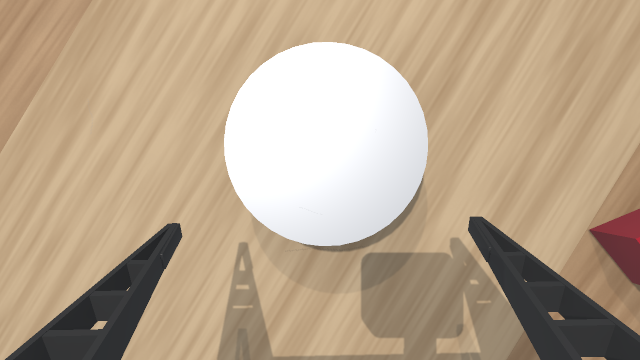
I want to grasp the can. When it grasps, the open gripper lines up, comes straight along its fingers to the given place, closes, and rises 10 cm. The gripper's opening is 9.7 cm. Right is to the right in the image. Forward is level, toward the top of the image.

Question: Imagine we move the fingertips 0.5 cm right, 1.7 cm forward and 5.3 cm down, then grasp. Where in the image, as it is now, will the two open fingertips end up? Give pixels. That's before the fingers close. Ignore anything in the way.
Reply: [230, 180] and [440, 175]

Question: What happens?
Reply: It's held firmly, and lifts cleanly.

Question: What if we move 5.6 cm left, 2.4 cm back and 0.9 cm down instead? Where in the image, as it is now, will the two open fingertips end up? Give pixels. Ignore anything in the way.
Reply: [35, 292] and [304, 287]

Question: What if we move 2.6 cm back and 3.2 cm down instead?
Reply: [206, 282] and [442, 277]

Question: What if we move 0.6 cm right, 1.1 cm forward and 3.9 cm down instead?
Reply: [225, 193] and [452, 187]

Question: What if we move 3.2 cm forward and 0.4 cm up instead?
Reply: [177, 135] and [473, 128]
